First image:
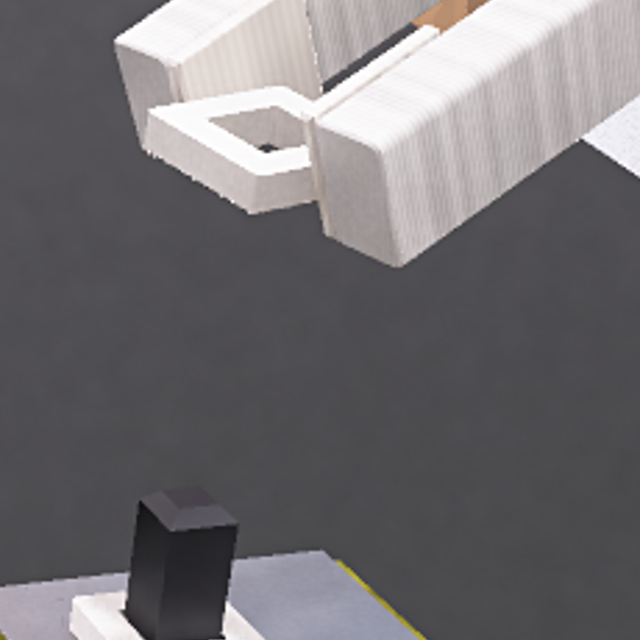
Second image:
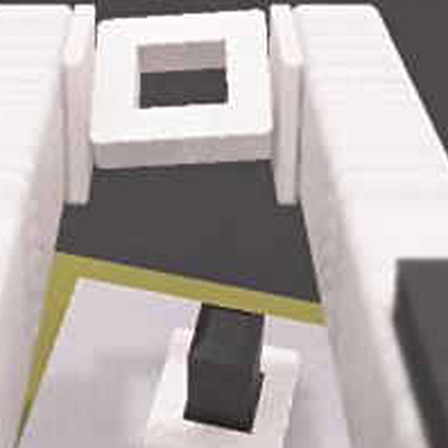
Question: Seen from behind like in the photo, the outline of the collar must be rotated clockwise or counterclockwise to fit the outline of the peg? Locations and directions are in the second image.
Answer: clockwise
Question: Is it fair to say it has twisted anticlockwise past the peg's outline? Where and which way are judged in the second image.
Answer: Yes
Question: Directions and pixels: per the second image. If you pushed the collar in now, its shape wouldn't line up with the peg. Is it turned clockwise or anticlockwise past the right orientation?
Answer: It's turned anticlockwise past it.
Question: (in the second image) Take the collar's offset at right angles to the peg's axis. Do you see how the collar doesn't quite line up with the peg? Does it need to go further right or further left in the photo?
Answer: It needs to go further right.
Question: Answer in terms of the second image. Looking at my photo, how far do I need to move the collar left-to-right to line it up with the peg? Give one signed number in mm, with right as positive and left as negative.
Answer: +5.7 mm
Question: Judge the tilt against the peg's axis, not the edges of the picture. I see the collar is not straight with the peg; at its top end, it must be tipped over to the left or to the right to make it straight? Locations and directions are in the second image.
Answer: It must be tipped to the right.
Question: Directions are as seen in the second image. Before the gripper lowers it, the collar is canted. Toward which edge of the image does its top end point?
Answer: Left
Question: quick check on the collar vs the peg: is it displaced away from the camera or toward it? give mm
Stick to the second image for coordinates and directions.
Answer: away from the camera, 1.5 mm
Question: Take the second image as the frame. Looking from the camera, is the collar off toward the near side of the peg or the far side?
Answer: Far side
